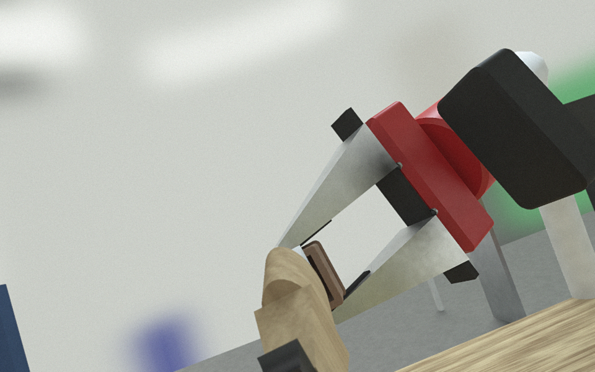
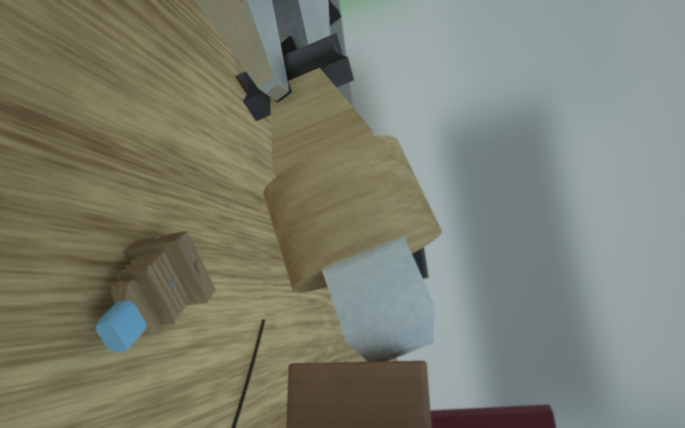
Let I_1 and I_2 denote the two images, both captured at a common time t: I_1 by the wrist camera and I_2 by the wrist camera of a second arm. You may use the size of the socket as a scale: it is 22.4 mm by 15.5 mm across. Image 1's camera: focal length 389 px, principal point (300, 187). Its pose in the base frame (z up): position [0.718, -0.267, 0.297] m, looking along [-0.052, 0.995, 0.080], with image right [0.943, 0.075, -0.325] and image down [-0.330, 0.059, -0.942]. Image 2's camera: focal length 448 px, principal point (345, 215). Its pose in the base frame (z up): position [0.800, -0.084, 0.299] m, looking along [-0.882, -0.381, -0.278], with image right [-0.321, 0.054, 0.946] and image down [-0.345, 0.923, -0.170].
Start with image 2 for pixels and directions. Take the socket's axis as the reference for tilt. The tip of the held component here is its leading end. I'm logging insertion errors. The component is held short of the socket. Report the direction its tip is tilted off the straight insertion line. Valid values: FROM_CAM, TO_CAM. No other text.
TO_CAM
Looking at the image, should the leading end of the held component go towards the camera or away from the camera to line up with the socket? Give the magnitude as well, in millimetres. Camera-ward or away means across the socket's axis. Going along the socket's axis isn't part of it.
0 mm
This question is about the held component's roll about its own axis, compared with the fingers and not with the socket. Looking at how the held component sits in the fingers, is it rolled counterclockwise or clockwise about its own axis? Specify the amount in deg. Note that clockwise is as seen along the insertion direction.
counterclockwise, 21 deg
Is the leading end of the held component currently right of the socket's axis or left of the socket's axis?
right
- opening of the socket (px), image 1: (307, 285)
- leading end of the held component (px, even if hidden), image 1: (295, 267)
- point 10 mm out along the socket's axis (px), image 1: (305, 288)
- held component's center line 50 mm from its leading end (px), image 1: (302, 330)
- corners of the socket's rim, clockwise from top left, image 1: (280, 270), (310, 254), (334, 299), (303, 316)
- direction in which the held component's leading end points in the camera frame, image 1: [-0.05, -0.20, 0.98]
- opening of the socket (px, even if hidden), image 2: (361, 365)
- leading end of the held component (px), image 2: (402, 352)
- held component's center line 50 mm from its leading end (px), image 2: (333, 174)
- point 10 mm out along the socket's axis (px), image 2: (361, 320)
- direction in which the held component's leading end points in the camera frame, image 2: [0.33, 0.85, -0.41]
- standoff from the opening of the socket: 3 mm
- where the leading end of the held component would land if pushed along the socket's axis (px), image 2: (403, 364)
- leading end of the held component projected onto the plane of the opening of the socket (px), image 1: (296, 266)
